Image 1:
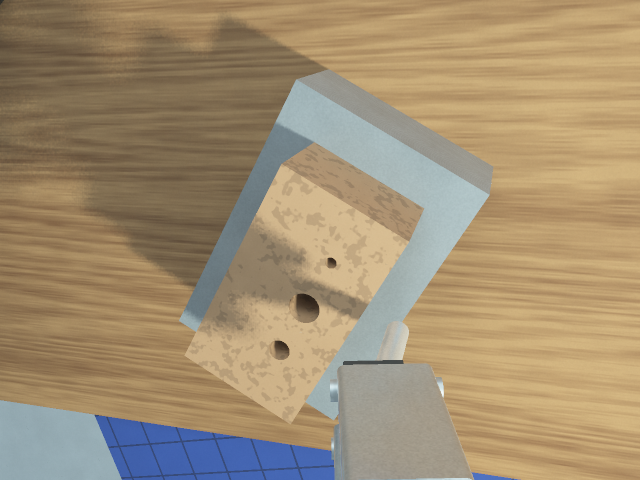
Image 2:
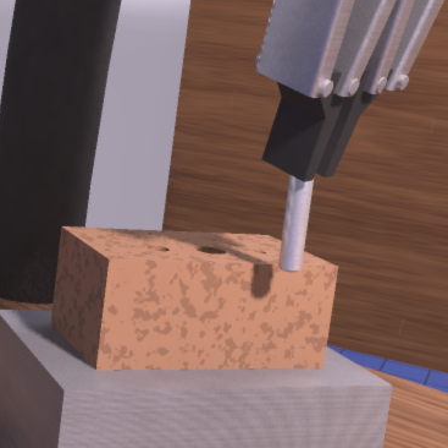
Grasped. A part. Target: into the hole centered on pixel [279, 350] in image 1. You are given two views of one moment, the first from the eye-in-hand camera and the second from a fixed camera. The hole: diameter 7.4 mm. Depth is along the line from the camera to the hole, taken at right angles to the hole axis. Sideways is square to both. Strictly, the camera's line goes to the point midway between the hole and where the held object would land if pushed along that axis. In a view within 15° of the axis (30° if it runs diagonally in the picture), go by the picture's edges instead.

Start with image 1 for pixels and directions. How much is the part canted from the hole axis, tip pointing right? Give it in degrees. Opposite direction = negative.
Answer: -2
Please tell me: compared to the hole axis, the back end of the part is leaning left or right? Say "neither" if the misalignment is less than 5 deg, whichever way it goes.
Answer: neither
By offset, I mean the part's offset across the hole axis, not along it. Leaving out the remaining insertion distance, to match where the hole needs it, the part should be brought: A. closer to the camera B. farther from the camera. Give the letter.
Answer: B
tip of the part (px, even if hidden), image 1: (398, 329)
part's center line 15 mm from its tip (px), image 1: (390, 356)
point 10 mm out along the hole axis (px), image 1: (268, 365)
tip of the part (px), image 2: (289, 270)
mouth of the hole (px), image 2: (158, 248)
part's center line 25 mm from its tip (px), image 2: (300, 189)
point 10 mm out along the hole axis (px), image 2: (162, 218)
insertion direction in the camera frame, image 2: [-0.11, 0.99, 0.12]
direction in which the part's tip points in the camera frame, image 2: [-0.09, 0.98, 0.17]
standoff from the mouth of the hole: 1.3 mm
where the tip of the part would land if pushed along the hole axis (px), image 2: (288, 274)
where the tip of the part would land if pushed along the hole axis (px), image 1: (398, 327)
